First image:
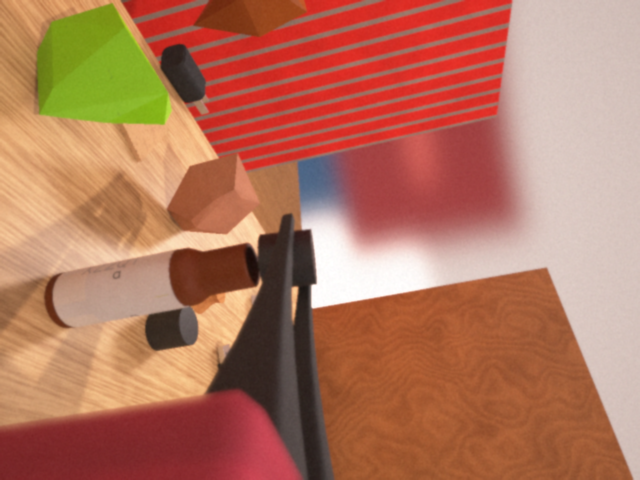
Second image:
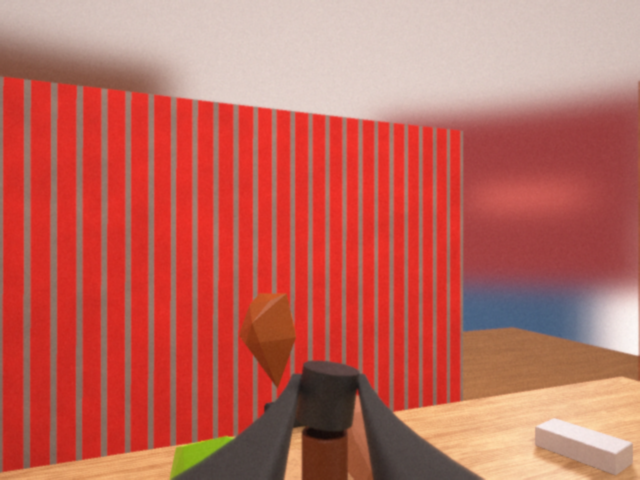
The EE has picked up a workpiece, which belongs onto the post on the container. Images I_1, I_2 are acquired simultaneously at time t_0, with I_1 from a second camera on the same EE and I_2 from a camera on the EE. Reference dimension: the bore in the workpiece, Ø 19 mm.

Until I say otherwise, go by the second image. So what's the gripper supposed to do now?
Swing the workpiece's back end 8° left and 3° toward the camera, pivoting on its leading end. Then slide it straight on.
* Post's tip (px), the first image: [252, 264]
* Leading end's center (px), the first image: [263, 262]
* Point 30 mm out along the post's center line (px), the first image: [326, 250]
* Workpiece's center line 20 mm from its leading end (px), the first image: [313, 256]
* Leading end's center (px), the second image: [324, 420]
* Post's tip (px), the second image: [324, 431]
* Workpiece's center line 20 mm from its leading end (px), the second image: [331, 368]
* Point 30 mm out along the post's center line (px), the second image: [324, 354]
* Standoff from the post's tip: 4.4 mm
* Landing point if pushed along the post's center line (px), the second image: [324, 431]
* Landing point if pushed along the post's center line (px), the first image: [252, 264]
